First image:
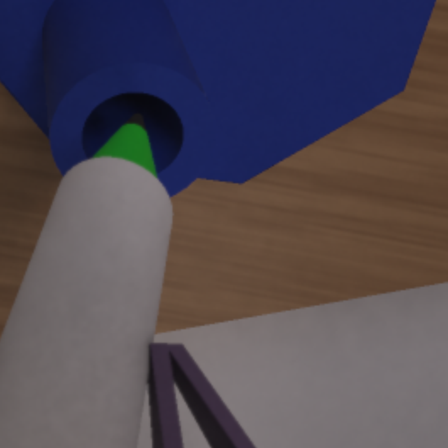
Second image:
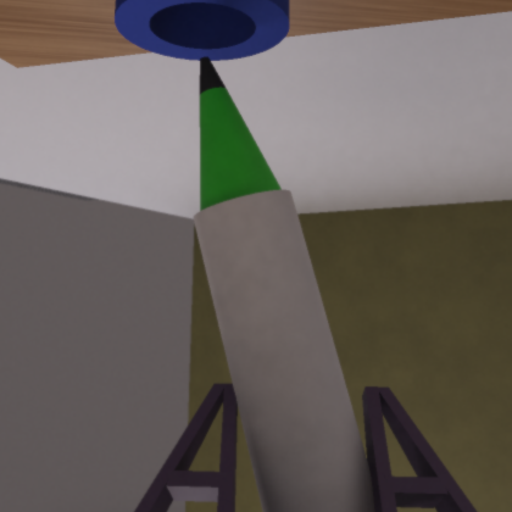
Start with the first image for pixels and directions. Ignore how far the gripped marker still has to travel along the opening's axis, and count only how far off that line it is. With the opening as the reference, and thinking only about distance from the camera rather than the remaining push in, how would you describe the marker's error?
Closer to the camera than the target
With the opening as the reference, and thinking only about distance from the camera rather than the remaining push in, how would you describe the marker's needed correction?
Further from the camera
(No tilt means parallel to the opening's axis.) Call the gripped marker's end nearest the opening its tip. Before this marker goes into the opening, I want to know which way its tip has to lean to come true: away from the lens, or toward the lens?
Toward the lens
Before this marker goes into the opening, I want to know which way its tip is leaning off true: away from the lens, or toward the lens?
Away from the lens
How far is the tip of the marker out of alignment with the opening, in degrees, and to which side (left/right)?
14.4 degrees, right
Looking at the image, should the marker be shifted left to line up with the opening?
Yes
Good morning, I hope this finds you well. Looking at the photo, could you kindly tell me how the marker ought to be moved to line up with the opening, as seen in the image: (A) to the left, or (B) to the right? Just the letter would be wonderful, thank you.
A
